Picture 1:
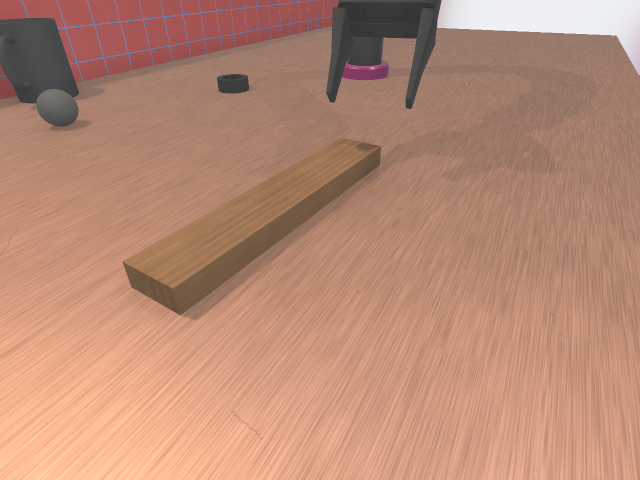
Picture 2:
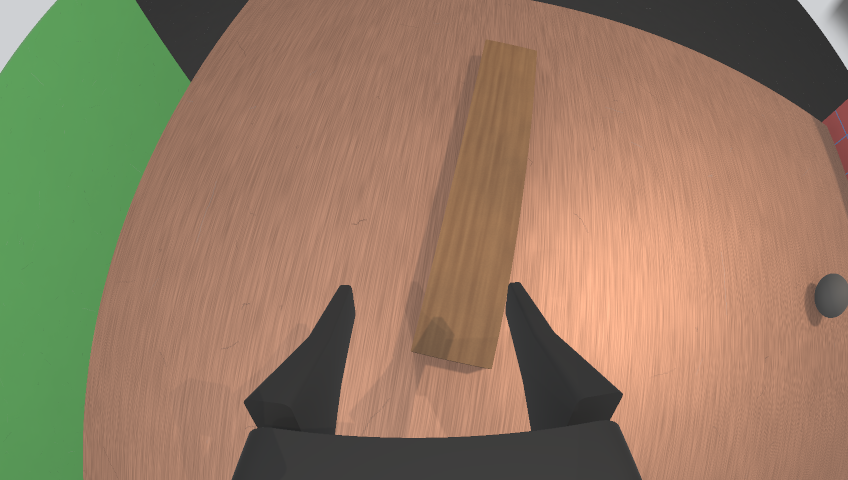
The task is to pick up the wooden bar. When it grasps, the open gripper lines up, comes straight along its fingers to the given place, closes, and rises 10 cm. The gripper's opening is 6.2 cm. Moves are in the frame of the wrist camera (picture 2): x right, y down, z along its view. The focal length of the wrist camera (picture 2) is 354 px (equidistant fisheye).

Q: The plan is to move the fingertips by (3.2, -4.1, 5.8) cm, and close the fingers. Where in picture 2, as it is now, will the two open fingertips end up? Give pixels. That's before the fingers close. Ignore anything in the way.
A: (431, 211) and (537, 210)

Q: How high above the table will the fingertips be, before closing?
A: 2.1 cm

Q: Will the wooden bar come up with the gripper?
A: Yes
